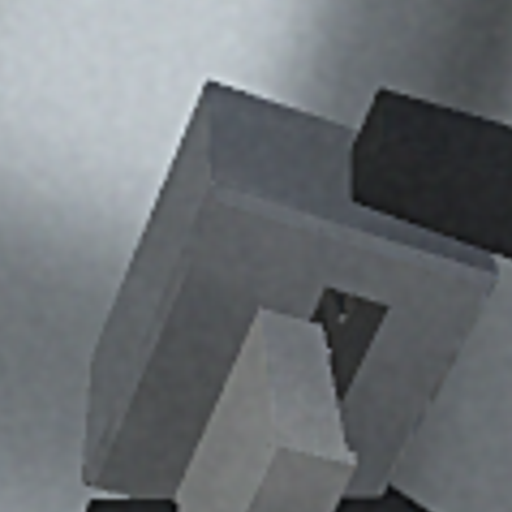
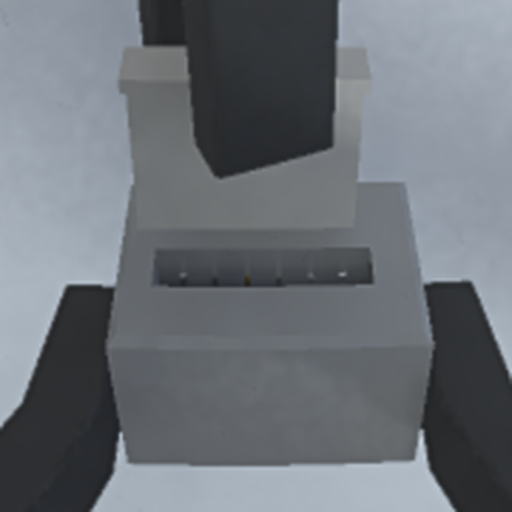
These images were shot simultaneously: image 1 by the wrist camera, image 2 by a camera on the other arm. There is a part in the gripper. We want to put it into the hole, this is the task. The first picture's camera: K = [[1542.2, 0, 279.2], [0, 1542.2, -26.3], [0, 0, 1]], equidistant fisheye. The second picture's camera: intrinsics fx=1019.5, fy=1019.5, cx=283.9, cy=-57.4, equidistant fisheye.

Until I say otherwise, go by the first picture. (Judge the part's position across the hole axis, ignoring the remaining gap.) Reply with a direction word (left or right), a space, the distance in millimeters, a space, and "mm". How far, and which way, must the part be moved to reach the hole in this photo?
right 6.8 mm

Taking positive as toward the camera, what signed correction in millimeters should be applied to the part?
-0.9 mm

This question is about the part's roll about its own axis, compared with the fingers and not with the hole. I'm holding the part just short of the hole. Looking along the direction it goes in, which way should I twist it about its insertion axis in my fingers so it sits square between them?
Counterclockwise
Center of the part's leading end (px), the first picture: (240, 424)
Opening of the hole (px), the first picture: (304, 404)
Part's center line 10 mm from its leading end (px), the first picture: (246, 483)
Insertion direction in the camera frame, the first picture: [-0.06, -0.33, 0.94]
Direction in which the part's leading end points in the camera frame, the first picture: [-0.08, -0.33, 0.94]
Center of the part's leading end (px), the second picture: (246, 213)
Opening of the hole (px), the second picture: (262, 267)
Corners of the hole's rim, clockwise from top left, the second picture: (155, 248), (369, 247), (374, 284), (151, 286)
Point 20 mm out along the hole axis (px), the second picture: (260, 148)
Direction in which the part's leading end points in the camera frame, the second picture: [-0.01, 0.89, 0.46]
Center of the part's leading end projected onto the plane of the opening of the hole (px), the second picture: (246, 234)
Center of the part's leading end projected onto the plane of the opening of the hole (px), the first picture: (239, 403)
